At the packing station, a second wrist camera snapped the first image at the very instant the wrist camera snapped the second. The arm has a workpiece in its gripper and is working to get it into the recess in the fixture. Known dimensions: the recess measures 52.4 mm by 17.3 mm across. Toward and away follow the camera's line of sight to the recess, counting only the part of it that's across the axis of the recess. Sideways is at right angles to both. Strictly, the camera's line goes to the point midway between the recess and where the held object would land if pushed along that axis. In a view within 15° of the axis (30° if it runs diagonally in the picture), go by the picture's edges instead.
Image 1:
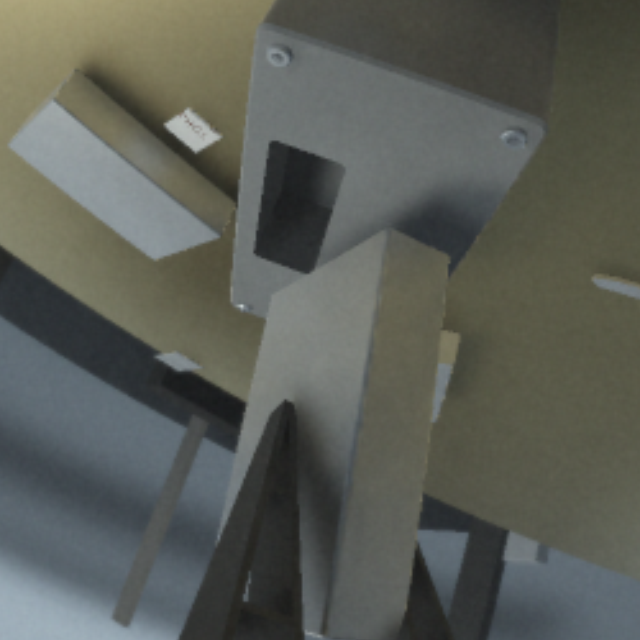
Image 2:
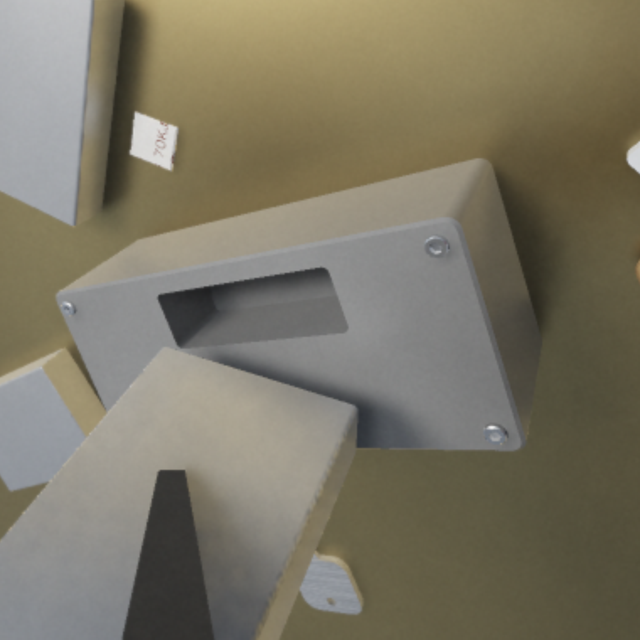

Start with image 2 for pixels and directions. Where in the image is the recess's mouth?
(245, 312)

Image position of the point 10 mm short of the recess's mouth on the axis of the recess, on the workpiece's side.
(226, 331)

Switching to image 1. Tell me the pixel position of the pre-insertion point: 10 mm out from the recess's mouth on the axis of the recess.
(279, 250)

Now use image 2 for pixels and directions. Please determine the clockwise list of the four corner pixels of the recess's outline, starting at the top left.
(155, 294), (327, 266), (350, 332), (178, 349)

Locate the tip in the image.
(254, 397)

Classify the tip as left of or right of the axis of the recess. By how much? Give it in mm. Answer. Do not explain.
Right, 15 mm

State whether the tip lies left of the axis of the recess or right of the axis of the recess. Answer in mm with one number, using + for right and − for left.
15

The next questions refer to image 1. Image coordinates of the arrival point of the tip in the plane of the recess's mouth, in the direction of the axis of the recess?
(364, 238)

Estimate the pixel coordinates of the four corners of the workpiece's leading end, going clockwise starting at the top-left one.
(273, 294), (389, 226), (449, 255), (323, 315)

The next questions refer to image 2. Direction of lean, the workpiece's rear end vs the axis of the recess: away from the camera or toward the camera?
Away

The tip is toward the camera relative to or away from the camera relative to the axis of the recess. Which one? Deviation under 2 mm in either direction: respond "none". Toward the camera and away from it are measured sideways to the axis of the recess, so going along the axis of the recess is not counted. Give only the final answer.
Away

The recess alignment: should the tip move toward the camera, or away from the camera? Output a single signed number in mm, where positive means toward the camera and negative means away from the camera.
9

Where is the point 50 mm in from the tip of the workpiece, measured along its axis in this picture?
(144, 575)

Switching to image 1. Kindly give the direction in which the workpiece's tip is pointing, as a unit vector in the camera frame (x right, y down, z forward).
[0.15, -0.79, 0.59]

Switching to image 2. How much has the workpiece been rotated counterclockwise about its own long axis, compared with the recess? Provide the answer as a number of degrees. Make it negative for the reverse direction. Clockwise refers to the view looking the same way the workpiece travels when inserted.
-23

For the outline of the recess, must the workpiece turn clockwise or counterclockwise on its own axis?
Counterclockwise

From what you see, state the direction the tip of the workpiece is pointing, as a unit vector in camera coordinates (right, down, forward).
[0.48, -0.49, 0.73]

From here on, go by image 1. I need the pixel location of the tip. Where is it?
(351, 277)

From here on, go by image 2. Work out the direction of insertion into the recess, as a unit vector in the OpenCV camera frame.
[0.50, -0.37, 0.78]

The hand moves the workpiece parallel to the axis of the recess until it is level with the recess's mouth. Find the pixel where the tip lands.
(273, 372)

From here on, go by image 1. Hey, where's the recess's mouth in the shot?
(293, 216)

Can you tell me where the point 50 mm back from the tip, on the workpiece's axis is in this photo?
(313, 492)

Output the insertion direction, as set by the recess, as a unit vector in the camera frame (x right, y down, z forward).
[0.27, -0.73, 0.62]
